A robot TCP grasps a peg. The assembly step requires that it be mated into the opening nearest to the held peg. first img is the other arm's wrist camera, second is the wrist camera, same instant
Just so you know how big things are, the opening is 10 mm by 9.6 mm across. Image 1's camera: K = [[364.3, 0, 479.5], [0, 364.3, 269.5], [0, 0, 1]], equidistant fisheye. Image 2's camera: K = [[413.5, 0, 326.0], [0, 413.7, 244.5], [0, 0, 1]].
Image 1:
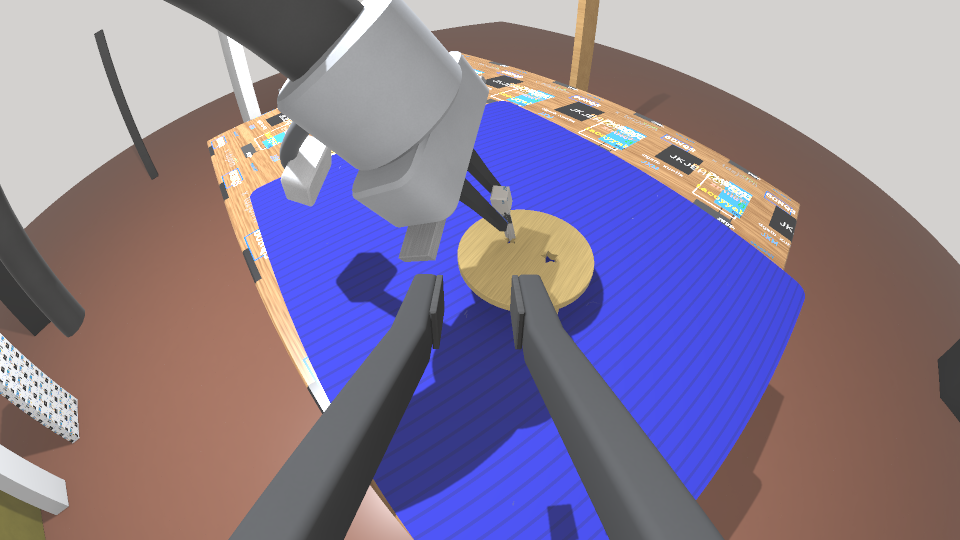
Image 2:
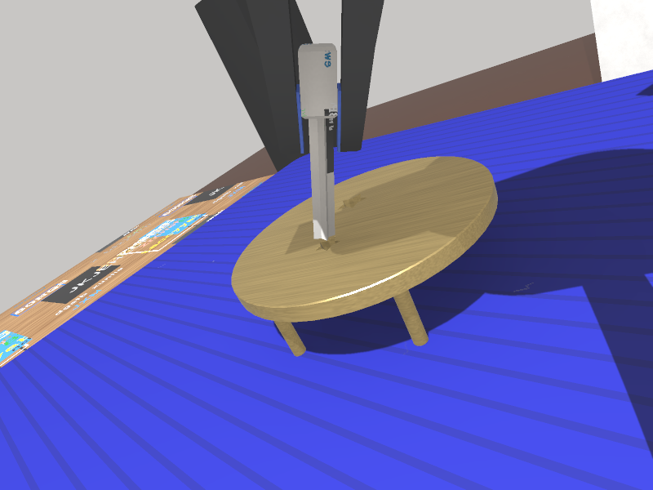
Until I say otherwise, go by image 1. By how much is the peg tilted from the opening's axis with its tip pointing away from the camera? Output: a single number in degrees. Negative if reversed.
22

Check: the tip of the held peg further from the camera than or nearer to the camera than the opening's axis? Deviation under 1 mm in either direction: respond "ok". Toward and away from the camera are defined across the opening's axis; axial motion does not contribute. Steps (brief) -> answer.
Image 1: tip at (510, 236), opening at (510, 239)
Image 2: tip at (323, 235), opening at (327, 244)
Let g be the gap along the axis, d the offset away from image 1's camera, and s the offset to the right in image 1
s ≈ 0.1 mm
In image 1 it looks 2.7 mm out along the axis: 0.74 g + 0.68 d = 2.7
In image 2 it looks 0.1 mm across the axis (right is positive): -1.0 d + 0.07 s = 0.1
Solving: g = 3.7 mm, d = -0.1 mm
=> ok

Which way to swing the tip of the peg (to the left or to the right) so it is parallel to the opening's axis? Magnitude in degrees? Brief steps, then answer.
Tip at (510, 236)
50 mm back along its center line: (502, 202)
If it were straight, that would be at (515, 183)
The difference has a component of 11.3 px to the left
At about 1.47 px/mm, that's 11.3 / 1.47 = 7.7 mm
Its back end leans asin(7.7 / 50) = 9° that way, so its tip points to the right
=> left, 9°

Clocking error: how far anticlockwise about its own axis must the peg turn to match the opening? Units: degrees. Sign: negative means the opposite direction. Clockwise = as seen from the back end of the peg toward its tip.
-20
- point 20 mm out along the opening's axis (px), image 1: (512, 220)
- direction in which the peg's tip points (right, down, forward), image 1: [0.19, 0.37, 0.91]
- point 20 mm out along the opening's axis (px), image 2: (304, 196)
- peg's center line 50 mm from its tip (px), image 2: (318, 91)
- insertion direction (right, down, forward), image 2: [0.40, 0.83, 0.39]
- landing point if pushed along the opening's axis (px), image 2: (327, 243)
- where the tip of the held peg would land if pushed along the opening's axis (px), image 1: (510, 239)
